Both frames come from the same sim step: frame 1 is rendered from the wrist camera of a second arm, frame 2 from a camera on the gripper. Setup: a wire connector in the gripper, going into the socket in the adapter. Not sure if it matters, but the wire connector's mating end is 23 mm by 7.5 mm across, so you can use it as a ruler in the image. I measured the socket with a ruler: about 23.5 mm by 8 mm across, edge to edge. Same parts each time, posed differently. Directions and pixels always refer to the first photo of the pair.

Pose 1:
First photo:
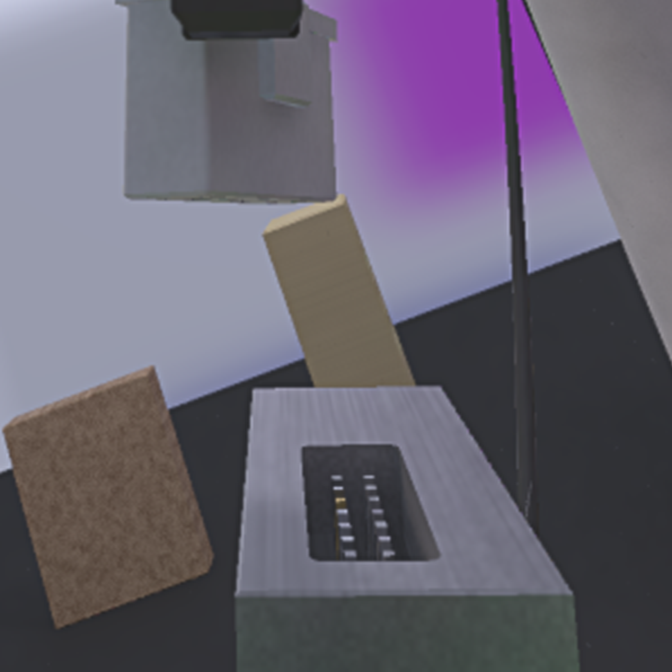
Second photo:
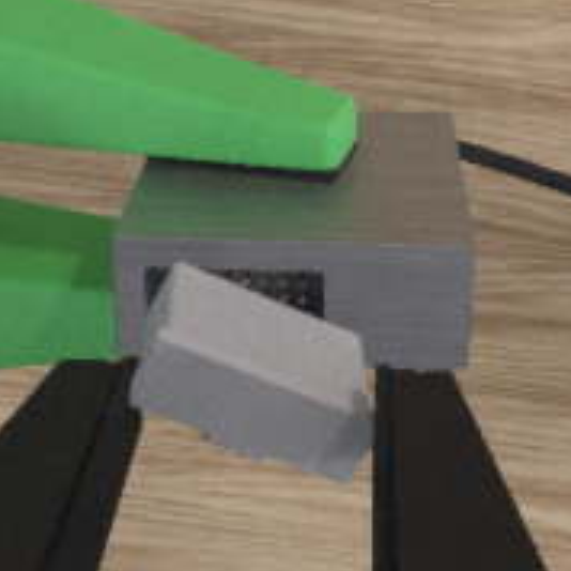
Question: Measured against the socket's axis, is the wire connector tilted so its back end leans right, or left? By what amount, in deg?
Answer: 0.5 degrees left
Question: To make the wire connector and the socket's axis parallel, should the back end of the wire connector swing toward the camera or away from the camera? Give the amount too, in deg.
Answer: 5.7 degrees toward
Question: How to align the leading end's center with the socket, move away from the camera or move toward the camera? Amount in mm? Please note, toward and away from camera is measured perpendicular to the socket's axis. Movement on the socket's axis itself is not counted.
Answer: 5 mm toward
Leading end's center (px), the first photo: (239, 200)

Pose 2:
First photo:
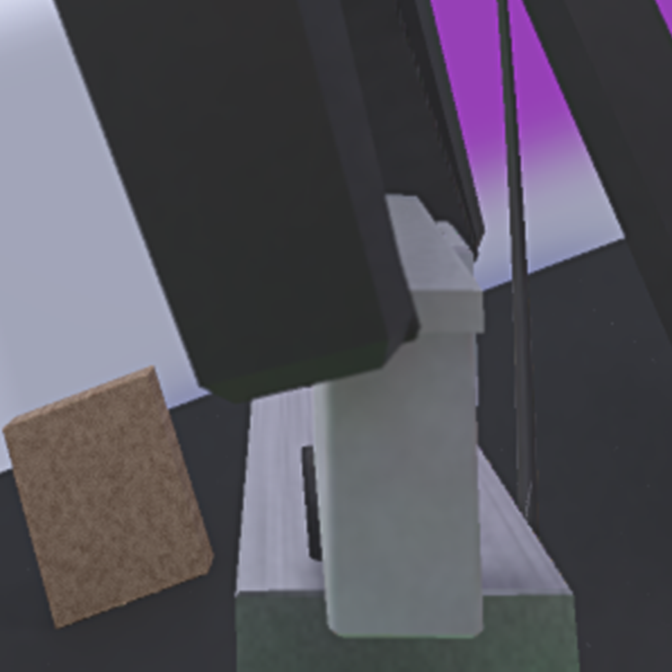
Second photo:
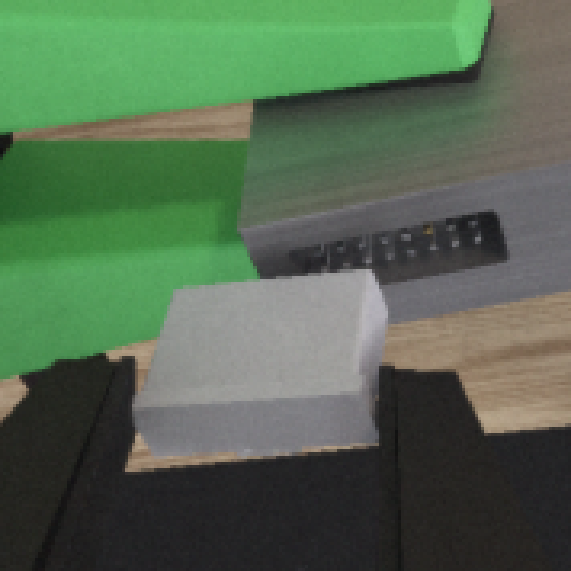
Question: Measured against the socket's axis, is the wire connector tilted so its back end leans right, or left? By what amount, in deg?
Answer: 1.2 degrees right
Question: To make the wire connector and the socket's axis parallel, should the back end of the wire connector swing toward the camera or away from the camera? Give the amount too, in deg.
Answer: 6.9 degrees away
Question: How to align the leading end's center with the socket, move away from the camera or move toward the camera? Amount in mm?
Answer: 13 mm away
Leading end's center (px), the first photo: (383, 520)

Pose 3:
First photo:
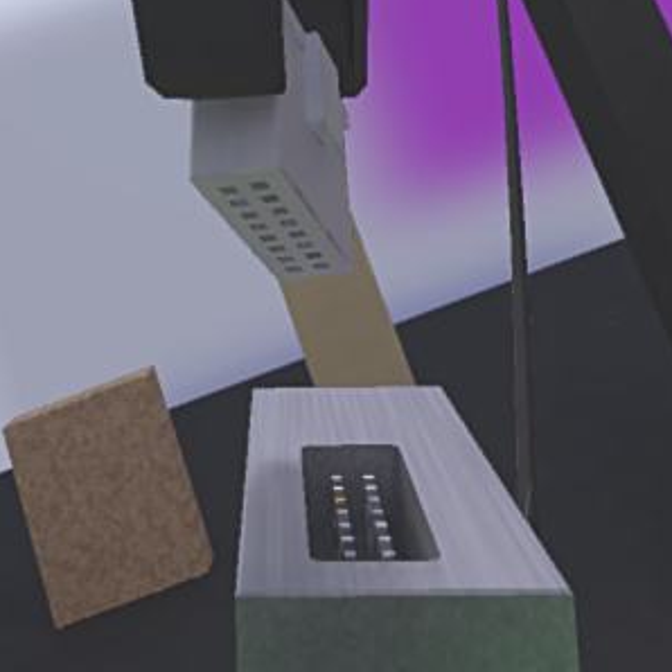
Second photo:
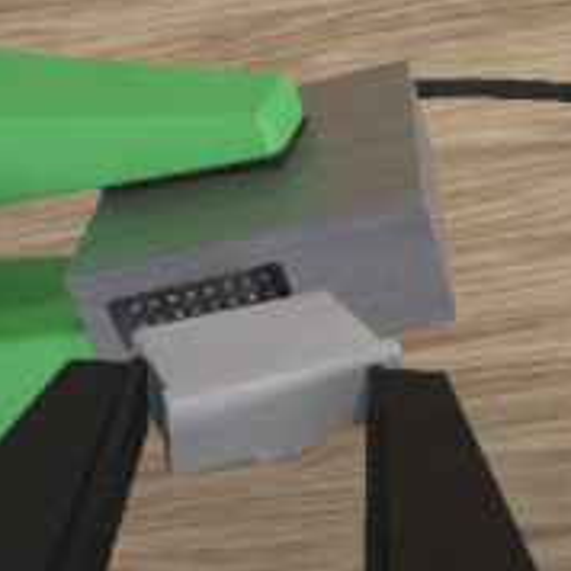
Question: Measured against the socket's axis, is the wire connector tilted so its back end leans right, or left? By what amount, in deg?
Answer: 1.2 degrees left
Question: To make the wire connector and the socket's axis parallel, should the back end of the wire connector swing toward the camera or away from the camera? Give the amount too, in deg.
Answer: 27.0 degrees toward
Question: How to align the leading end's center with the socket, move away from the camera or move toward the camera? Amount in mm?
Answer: 8 mm toward
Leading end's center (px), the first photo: (278, 230)
